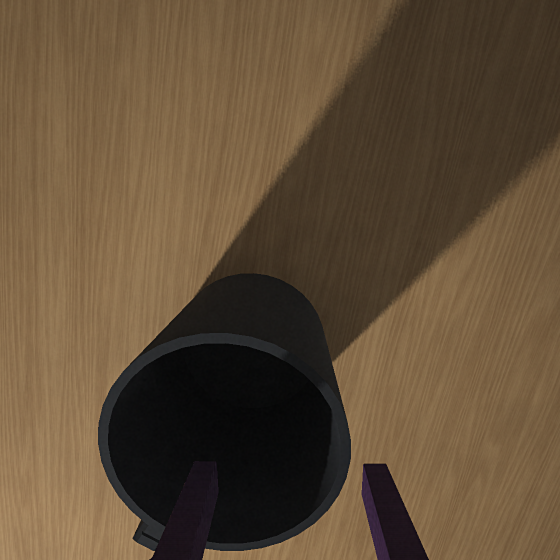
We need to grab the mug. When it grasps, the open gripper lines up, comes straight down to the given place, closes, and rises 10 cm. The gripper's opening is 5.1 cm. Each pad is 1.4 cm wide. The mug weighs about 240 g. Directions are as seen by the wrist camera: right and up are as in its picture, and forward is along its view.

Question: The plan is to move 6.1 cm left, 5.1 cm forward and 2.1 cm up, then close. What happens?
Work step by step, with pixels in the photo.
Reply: Open fingertips: (115, 376) and (215, 377)
Their height above the table: 3.4 cm
Way in: clear.
The fingers overlap it by 5.4 cm from their tips.
Width at the pads: 0.4 cm
Once gripped, the pads press on it head-on.
Weight: about 240 g
Center of mass: (237, 384), 3.9 cm horizontally from the middle of where it's gripped
The pads can hold that.
Answer: It's held firmly, and lifts cleanly.
